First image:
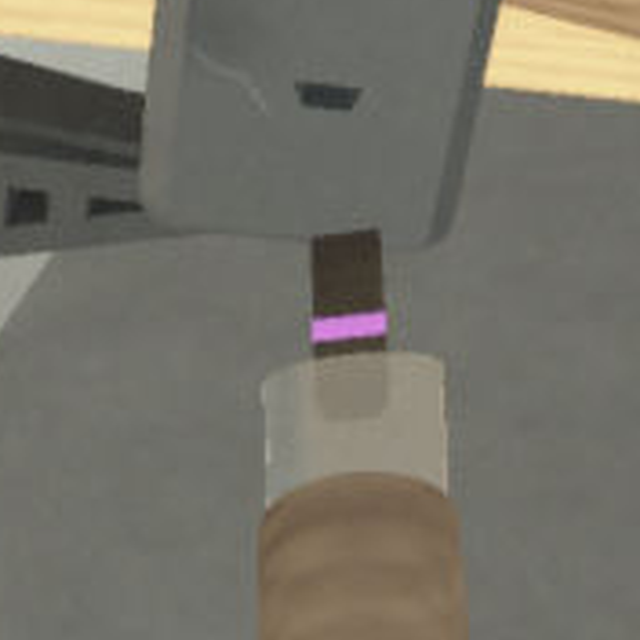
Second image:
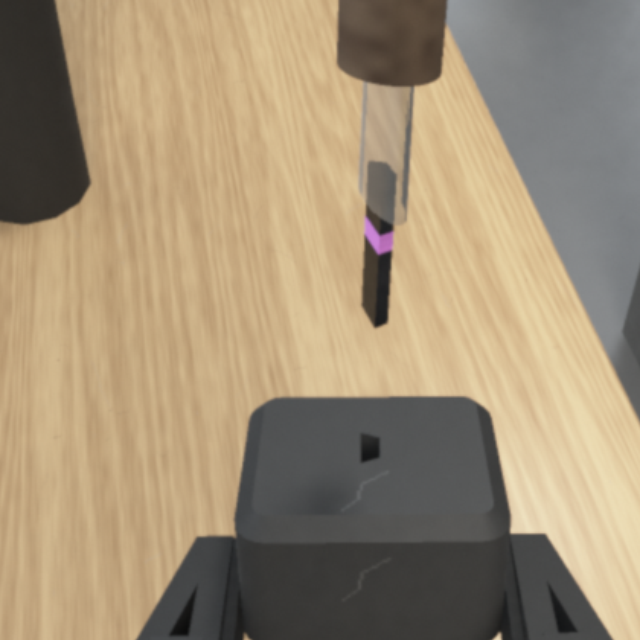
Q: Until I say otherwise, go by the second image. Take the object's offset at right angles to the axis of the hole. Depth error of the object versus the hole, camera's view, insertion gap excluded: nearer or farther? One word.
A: farther
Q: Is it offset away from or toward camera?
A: Away
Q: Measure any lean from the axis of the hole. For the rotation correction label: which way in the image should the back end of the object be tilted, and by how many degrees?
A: Left, 2°
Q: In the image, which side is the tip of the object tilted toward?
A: Left
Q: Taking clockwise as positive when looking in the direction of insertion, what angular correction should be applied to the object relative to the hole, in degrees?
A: 16°
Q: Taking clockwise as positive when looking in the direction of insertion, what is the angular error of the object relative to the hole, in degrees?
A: -16°
